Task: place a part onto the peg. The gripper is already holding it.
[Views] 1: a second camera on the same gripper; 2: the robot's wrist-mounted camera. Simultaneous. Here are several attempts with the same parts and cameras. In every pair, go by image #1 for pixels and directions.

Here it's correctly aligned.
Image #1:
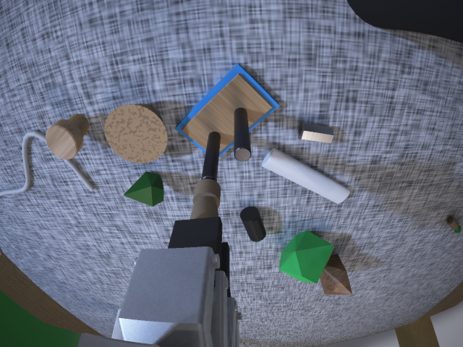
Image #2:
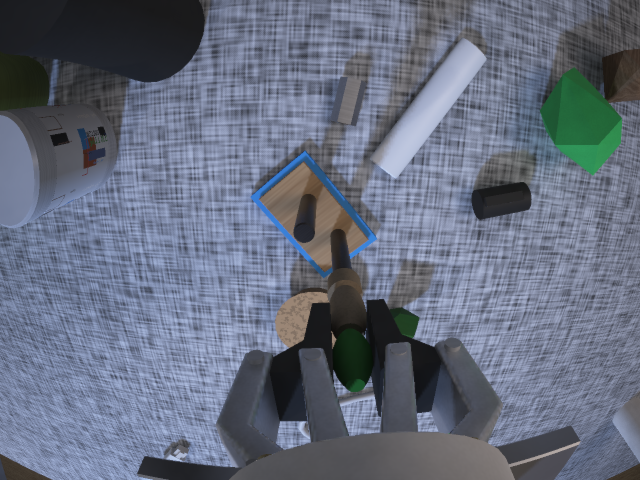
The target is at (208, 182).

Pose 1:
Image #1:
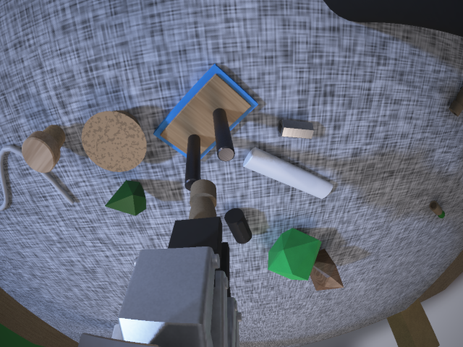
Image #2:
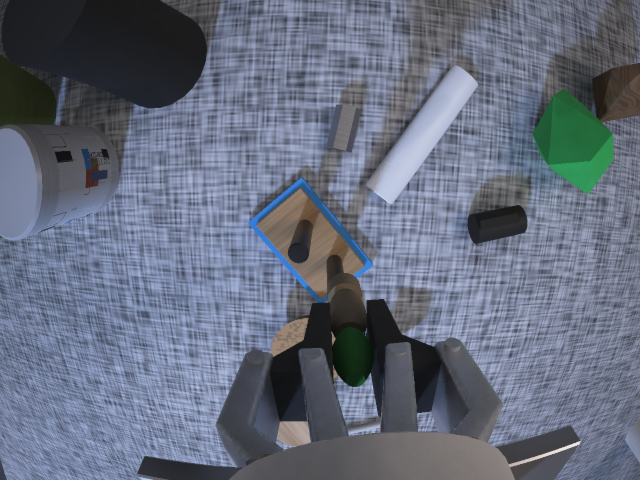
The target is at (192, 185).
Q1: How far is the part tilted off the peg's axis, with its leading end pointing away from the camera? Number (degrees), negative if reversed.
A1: -1

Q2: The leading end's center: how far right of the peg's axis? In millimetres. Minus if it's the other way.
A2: +6

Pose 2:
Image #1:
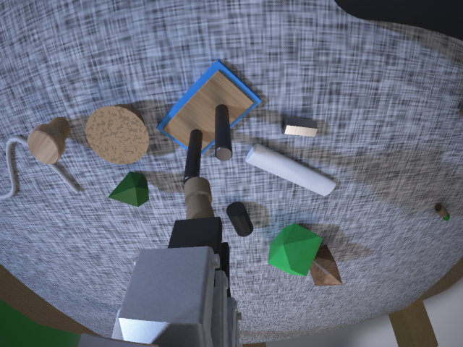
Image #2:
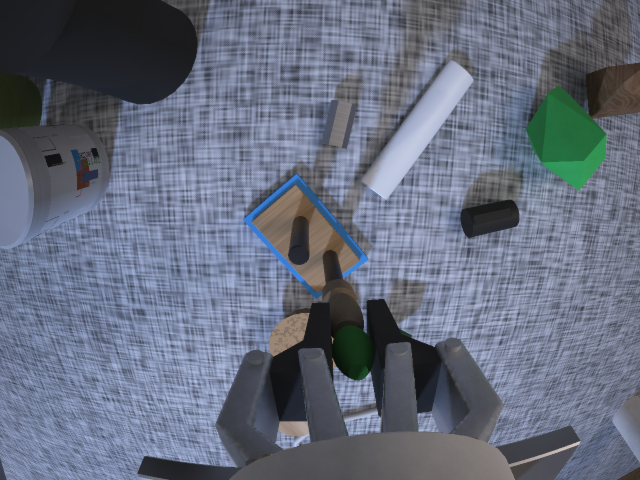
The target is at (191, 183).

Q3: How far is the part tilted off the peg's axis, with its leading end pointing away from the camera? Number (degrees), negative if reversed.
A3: +1

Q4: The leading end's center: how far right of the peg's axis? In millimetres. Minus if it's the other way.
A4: +4

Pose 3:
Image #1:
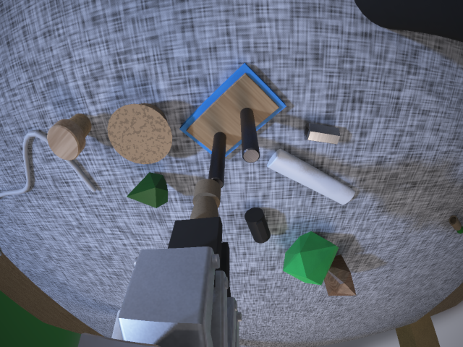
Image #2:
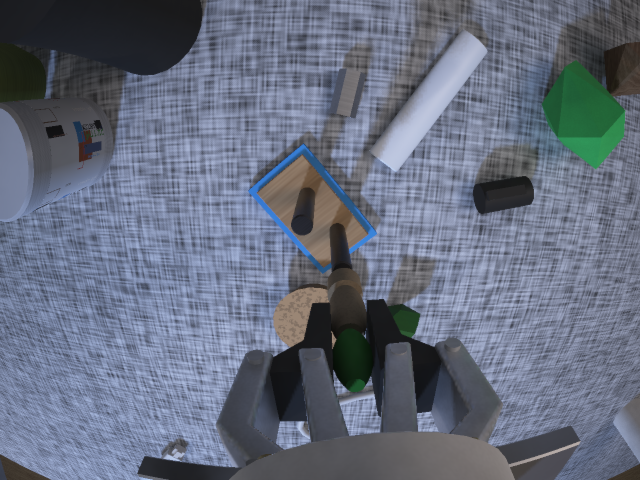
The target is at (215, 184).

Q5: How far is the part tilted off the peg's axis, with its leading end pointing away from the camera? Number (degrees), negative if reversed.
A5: 0

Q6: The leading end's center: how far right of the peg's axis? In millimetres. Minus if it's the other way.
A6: -4

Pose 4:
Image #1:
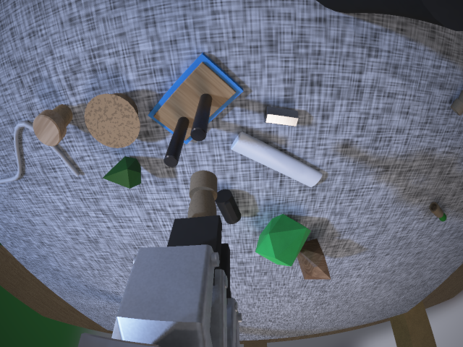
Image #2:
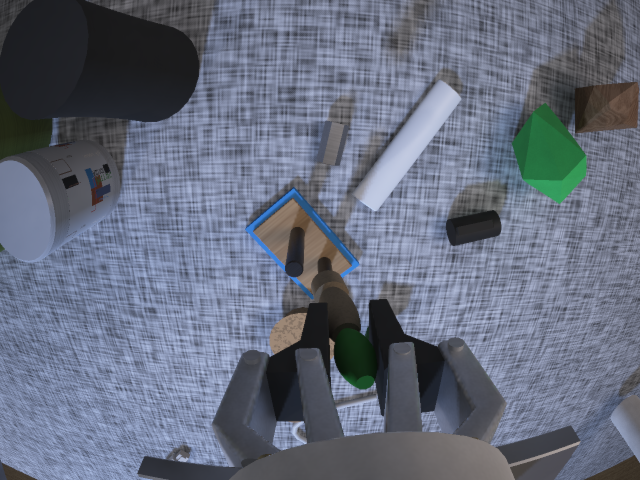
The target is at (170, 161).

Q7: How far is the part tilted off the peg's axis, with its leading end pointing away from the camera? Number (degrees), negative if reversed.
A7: -6

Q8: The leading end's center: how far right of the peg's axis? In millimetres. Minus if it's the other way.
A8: +21

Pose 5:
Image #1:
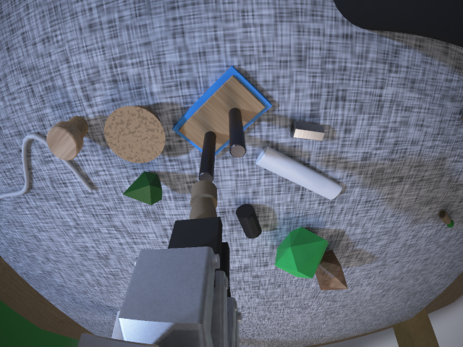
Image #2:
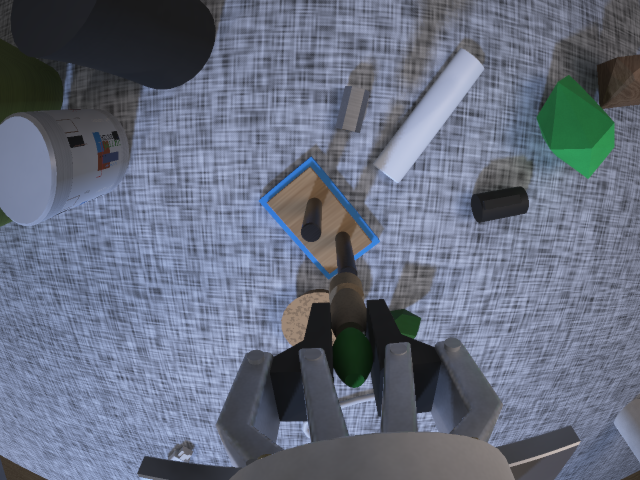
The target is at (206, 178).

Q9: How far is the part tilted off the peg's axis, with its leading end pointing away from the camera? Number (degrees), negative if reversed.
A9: +1

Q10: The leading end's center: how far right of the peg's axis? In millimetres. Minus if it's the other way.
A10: 0
